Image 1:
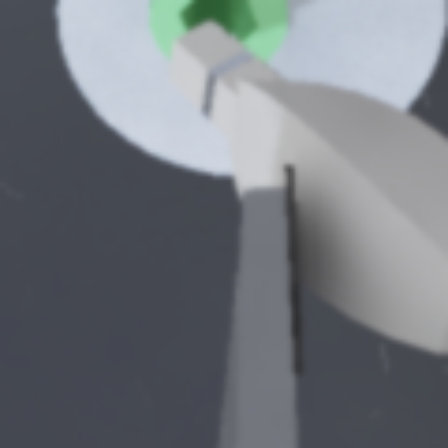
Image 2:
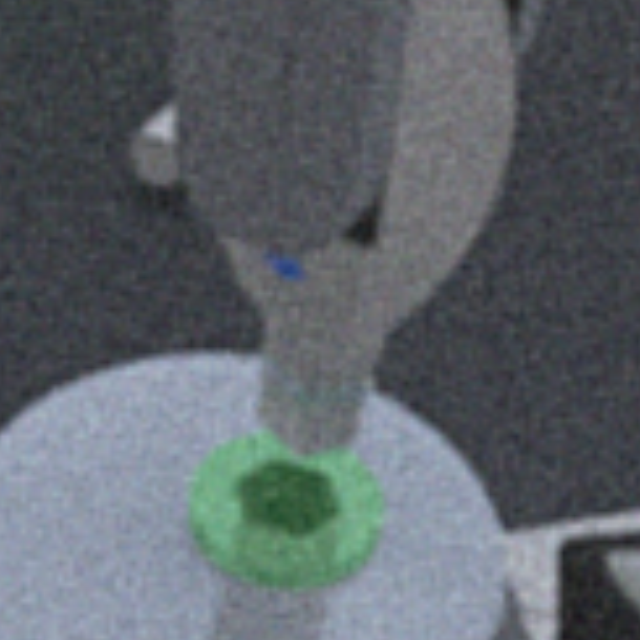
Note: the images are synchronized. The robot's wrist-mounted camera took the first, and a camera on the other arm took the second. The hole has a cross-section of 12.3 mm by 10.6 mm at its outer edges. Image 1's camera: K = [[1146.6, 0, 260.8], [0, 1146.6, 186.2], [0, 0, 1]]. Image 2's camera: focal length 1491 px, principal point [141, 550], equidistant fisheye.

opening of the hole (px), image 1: [218, 20]
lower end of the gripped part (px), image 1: [203, 59]
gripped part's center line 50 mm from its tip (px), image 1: [373, 210]
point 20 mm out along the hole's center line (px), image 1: [218, 98]
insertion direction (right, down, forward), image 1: [-0.03, -0.65, 0.76]
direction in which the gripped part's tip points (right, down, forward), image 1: [-0.41, -0.41, 0.81]
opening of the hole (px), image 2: [287, 496]
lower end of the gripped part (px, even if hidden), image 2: [312, 410]
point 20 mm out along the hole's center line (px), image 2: [306, 349]
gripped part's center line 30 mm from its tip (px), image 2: [336, 269]
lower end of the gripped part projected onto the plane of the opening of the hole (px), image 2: [301, 486]
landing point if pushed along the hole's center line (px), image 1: [203, 18]
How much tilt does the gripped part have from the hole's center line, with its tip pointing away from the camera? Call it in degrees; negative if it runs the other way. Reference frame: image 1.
13.9
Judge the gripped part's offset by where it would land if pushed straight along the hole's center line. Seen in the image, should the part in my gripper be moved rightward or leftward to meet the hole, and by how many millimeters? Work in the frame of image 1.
Rightward, 2.2 mm
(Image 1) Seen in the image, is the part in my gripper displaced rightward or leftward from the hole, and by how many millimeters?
Leftward, 2.2 mm
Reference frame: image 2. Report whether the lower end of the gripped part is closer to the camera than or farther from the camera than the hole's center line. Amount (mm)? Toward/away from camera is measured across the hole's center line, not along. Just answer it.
farther, 1.8 mm
